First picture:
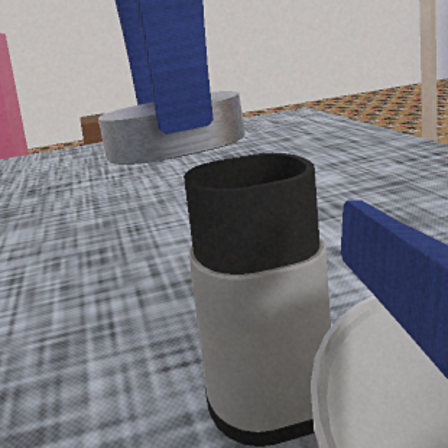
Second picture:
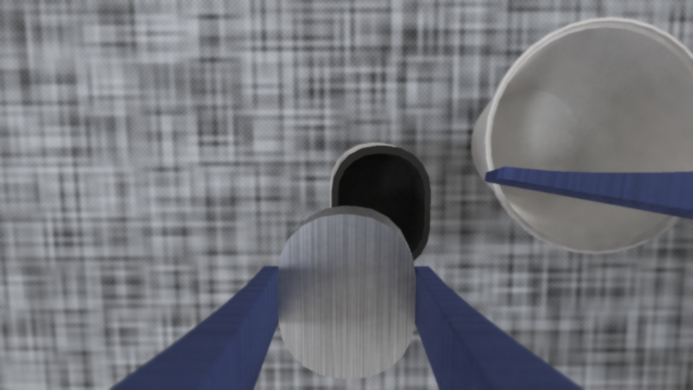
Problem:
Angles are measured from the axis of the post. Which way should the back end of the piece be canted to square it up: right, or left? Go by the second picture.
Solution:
It should be canted right.

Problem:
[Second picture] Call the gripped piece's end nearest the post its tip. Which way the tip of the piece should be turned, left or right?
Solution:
It should be turned to the left.

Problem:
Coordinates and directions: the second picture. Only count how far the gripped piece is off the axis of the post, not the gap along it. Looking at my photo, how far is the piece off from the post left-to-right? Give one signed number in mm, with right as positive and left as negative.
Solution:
-9.4 mm

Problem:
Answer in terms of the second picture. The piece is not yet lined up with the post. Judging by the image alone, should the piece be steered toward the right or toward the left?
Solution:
Toward the right

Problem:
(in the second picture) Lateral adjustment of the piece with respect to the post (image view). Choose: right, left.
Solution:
Right

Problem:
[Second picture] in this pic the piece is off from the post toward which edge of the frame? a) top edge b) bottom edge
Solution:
b

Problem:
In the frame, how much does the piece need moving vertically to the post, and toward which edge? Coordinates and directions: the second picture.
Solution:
18.3 mm, toward the top edge

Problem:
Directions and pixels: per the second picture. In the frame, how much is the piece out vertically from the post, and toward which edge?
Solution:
18.3 mm, toward the bottom edge

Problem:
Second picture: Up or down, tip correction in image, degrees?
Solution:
Down 2°

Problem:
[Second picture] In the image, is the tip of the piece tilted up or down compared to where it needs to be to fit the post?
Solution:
up

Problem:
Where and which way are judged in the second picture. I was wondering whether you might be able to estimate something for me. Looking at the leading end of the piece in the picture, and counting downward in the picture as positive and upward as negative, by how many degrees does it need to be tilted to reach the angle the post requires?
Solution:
+2°
